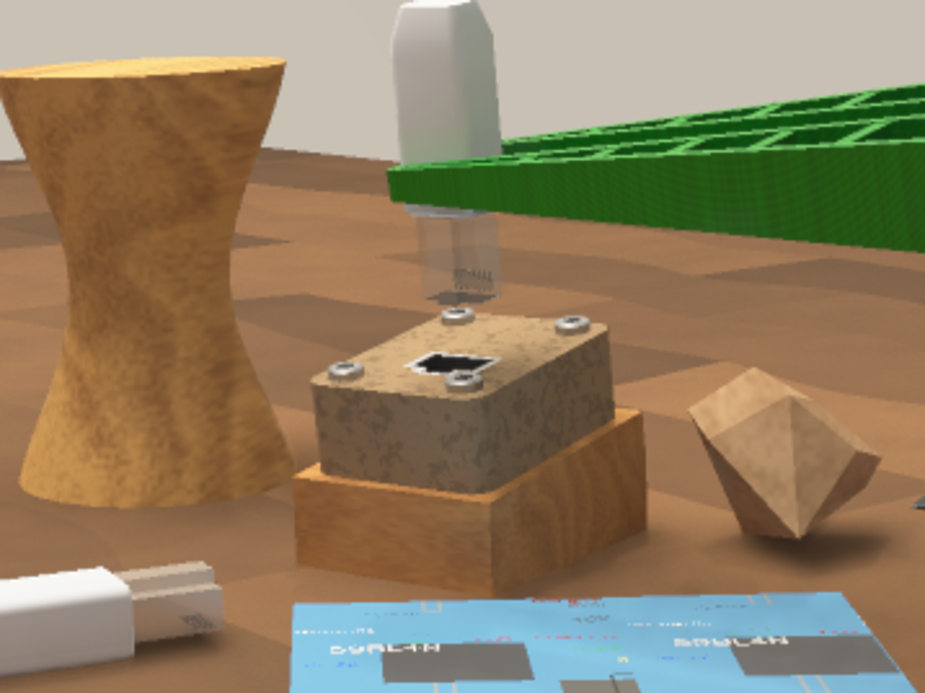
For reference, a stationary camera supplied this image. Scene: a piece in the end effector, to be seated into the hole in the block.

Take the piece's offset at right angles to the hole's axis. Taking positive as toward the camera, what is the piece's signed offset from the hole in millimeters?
+3.3 mm

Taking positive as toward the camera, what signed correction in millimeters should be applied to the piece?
-3.3 mm

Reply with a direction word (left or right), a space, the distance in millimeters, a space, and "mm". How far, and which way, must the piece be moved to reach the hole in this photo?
left 2.8 mm

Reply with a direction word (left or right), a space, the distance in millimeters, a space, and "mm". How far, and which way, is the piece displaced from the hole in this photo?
right 2.8 mm

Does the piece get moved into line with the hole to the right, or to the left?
left
